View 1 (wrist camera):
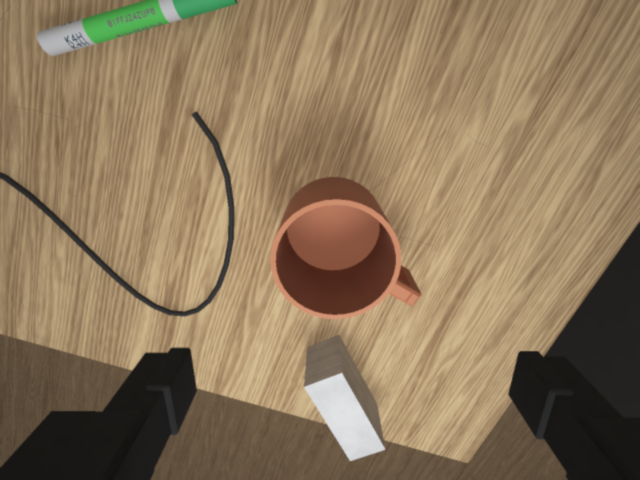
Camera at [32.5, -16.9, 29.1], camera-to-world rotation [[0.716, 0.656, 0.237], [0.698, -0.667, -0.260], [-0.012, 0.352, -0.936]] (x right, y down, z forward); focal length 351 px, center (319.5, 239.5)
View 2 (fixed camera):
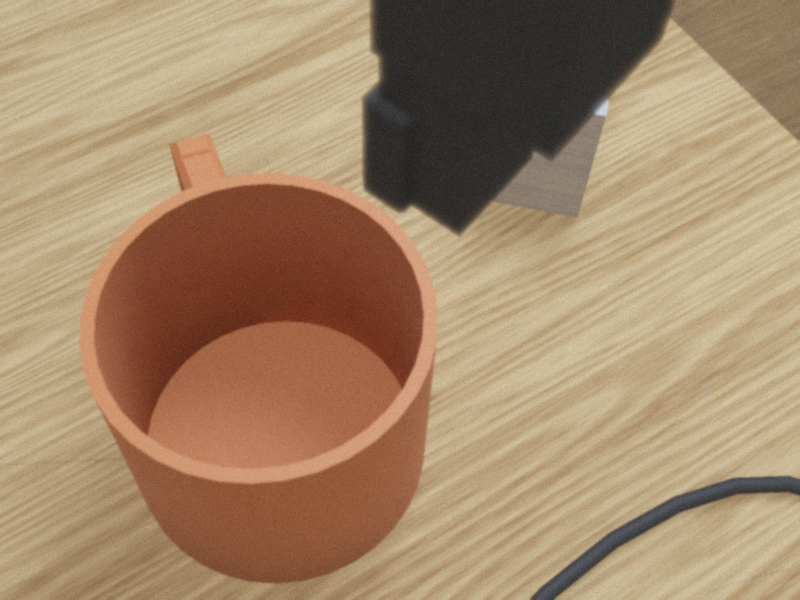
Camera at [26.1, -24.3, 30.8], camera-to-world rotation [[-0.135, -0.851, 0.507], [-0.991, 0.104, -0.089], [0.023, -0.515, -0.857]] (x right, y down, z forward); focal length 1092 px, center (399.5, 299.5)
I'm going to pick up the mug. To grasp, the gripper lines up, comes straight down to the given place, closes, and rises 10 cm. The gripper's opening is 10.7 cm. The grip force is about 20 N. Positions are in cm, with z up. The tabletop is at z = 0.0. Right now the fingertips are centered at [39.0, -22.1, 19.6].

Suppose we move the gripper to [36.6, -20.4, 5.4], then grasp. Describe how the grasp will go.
It slips out as the fingers close.
